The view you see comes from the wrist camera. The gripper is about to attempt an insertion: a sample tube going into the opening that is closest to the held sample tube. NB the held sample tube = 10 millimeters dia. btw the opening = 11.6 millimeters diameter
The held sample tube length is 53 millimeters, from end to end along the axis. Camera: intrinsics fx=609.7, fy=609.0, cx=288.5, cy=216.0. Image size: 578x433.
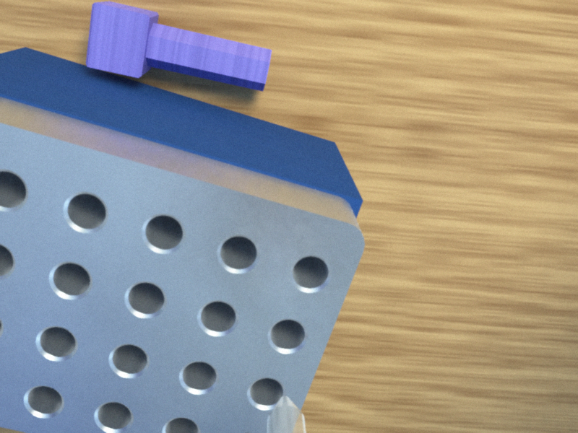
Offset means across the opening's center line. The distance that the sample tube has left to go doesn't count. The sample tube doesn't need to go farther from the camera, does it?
Yes, it does.
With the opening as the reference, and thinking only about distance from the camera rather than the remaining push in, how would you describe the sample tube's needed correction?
Further from the camera
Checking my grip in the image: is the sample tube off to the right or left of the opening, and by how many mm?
Left, 2.4 mm
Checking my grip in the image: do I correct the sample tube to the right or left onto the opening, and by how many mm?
Right, 2.4 mm
